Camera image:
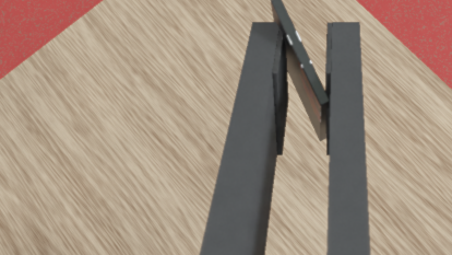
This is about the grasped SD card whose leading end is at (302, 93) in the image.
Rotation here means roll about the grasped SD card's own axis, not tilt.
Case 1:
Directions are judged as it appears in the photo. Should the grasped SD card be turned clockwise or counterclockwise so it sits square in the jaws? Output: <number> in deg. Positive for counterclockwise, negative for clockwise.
-26
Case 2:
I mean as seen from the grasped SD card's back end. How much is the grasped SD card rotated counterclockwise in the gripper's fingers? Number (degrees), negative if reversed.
+26
